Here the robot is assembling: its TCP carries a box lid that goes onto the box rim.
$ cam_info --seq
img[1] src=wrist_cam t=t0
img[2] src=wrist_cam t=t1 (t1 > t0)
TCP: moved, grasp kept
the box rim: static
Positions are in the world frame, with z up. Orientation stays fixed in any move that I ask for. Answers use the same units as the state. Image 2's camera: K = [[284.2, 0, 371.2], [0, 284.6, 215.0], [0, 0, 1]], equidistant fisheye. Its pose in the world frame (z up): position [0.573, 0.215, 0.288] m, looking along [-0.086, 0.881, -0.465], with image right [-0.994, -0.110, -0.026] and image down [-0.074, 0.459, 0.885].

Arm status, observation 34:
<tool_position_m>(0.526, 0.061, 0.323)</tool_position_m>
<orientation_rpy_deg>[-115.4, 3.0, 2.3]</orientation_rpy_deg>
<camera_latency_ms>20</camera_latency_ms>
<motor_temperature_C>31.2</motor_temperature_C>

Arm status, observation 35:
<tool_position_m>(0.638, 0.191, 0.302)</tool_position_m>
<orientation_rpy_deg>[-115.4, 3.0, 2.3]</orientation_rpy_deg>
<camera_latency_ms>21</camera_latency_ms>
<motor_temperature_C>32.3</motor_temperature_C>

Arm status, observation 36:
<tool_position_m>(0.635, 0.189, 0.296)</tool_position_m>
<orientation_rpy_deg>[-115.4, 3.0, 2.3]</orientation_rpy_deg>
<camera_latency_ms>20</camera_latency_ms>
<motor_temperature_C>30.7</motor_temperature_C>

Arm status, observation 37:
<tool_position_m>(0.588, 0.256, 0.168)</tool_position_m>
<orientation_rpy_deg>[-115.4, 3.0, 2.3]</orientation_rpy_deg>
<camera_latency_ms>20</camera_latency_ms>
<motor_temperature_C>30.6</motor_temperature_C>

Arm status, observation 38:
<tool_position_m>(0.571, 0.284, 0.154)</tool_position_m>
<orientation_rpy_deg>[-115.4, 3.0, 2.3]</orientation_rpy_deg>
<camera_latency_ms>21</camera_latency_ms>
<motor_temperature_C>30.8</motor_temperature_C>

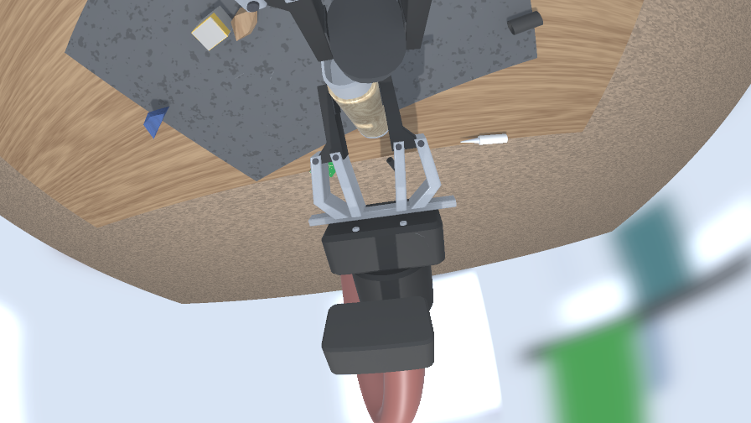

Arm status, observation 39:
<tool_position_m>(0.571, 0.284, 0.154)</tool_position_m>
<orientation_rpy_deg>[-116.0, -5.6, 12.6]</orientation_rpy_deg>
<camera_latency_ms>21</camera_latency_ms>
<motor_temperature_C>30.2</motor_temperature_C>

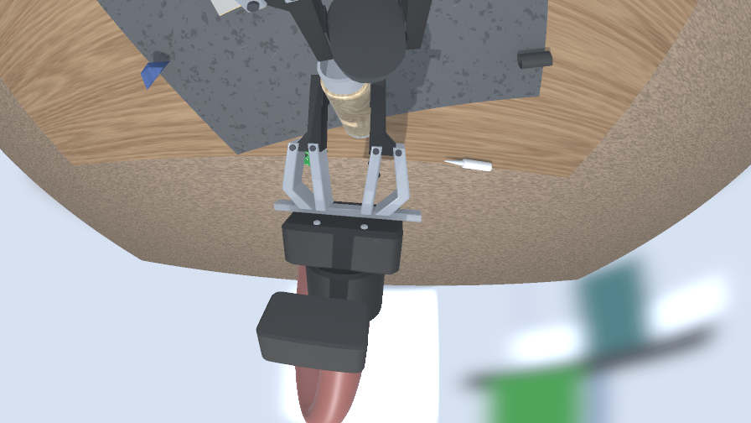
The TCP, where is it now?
(0.571, 0.284, 0.154)

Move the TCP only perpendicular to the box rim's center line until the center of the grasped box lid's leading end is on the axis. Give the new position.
(0.587, 0.286, 0.153)
